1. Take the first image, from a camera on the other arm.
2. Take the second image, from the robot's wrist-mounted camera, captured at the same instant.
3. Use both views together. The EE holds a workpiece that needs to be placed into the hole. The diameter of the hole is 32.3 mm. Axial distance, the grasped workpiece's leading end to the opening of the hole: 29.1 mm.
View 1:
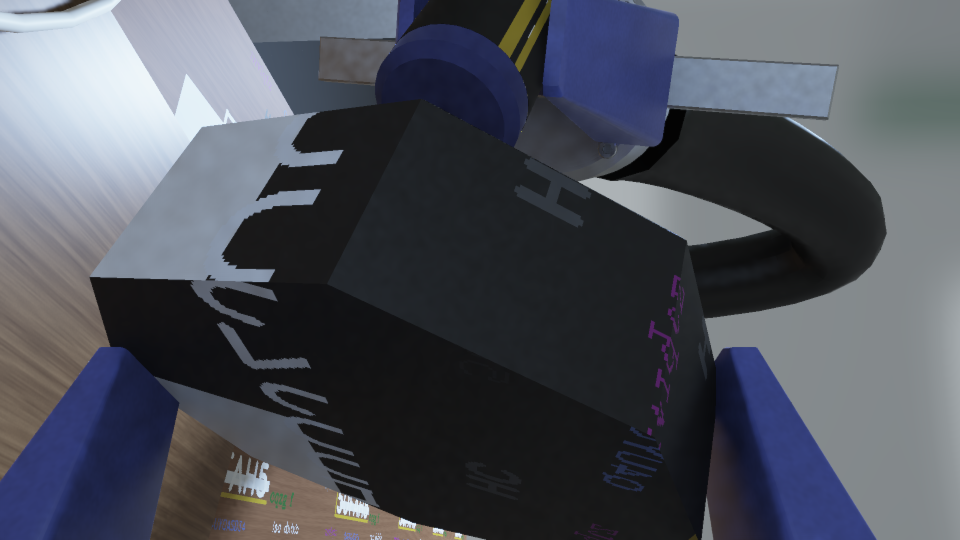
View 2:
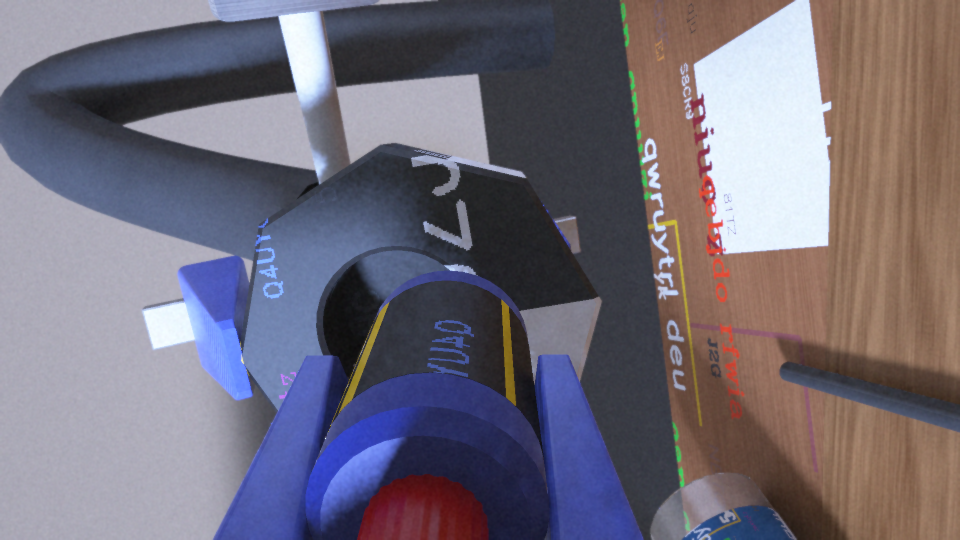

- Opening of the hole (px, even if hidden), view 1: (467, 301)
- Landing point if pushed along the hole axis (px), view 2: (458, 296)
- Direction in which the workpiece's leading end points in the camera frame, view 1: [-0.31, 0.72, -0.62]
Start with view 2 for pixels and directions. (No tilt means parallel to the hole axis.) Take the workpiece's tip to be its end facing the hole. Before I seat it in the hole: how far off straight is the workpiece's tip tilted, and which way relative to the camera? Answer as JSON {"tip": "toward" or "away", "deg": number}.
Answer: {"tip": "toward", "deg": 6.8}
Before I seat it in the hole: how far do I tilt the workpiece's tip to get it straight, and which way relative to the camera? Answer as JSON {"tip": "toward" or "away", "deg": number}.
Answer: {"tip": "away", "deg": 6.8}
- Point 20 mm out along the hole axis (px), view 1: (505, 196)
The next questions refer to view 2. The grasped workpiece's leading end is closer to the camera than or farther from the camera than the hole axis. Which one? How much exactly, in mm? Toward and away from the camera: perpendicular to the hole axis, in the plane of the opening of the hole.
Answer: Closer, 10.4 mm
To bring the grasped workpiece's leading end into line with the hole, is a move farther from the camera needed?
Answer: Yes
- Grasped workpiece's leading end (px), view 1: (441, 117)
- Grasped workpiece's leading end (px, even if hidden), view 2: (450, 339)
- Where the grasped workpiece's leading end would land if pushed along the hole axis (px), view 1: (374, 259)
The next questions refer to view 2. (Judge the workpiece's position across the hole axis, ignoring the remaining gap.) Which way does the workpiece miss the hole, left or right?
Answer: right
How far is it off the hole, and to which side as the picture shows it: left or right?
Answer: 9.7 mm to the right
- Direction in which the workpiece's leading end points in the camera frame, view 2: [0.01, -0.32, 0.95]
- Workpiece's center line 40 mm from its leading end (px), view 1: (511, 2)
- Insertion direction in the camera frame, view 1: [-0.29, 0.80, -0.53]
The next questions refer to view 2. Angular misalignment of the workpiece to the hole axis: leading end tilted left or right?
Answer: Left
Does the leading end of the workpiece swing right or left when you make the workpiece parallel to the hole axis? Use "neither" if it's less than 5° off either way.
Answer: neither
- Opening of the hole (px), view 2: (398, 327)
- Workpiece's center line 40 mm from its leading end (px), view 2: (429, 497)
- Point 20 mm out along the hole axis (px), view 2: (383, 359)
